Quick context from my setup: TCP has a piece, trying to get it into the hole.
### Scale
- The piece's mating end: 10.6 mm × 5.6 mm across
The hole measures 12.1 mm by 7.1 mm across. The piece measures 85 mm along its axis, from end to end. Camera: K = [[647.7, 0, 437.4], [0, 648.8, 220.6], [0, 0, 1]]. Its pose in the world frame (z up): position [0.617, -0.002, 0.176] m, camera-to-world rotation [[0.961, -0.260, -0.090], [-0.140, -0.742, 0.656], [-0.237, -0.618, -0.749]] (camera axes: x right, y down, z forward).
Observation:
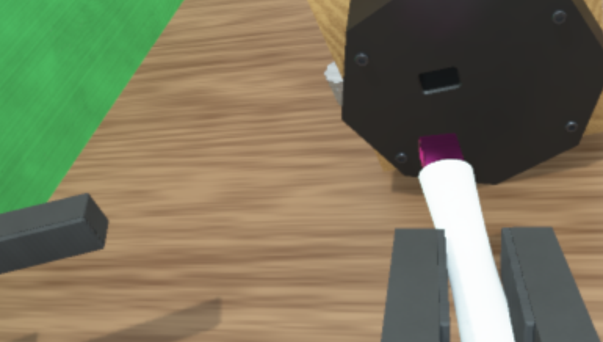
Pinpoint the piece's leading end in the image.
x=437, y=142

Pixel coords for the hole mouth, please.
x=439, y=80

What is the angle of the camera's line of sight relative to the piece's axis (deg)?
37

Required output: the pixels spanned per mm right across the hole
3.2

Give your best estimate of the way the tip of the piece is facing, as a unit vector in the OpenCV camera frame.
[-0.16, -0.67, 0.72]

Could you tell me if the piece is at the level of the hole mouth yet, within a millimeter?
No

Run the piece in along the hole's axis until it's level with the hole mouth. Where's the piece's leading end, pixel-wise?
x=436, y=76

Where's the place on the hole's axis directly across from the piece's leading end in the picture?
x=440, y=146

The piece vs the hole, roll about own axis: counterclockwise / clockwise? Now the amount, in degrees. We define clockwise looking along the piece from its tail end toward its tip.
14° clockwise

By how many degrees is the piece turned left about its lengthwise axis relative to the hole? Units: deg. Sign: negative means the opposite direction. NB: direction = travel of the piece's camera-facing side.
-14

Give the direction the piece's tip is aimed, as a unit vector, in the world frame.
[-0.04, 1.00, -0.09]

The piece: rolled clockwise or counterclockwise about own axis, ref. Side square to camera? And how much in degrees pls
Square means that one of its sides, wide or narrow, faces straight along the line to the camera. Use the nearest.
11° clockwise

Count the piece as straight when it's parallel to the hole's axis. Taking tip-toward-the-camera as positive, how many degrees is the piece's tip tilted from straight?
-7 degrees

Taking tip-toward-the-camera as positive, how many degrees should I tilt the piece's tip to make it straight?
7 degrees

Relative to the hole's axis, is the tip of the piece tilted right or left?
Left

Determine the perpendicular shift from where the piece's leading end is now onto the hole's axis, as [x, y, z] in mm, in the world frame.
[0.5, -0.1, -1.7]

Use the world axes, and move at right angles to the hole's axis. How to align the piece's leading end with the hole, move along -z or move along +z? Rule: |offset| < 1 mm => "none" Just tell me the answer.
-z

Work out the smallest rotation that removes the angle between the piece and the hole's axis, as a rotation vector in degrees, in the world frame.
[5, -1, -10]
